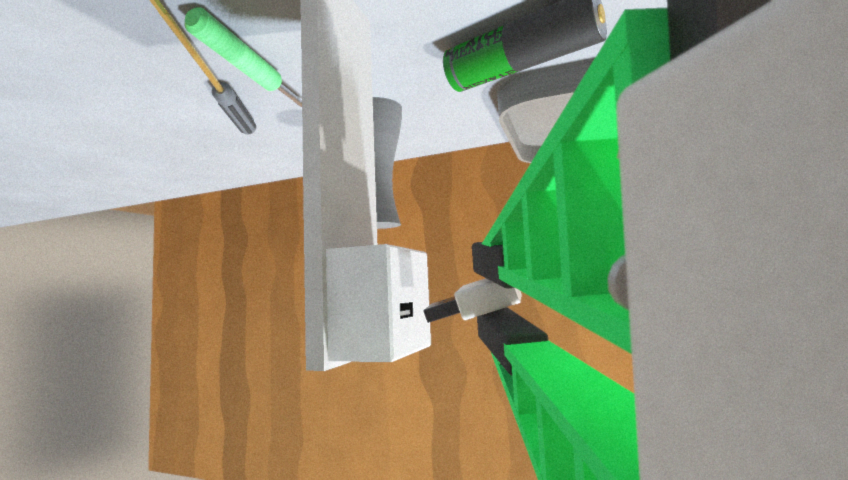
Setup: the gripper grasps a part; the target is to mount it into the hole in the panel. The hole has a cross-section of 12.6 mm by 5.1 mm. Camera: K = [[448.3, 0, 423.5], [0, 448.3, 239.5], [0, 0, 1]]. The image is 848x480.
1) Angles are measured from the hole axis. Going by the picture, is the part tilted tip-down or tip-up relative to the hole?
tip-down

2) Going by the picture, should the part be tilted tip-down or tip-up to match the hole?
tip-up

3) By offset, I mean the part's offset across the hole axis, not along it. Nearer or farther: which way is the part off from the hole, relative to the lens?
Farther

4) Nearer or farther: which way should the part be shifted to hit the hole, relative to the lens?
Nearer

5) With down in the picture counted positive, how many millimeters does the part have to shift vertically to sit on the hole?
-1 mm
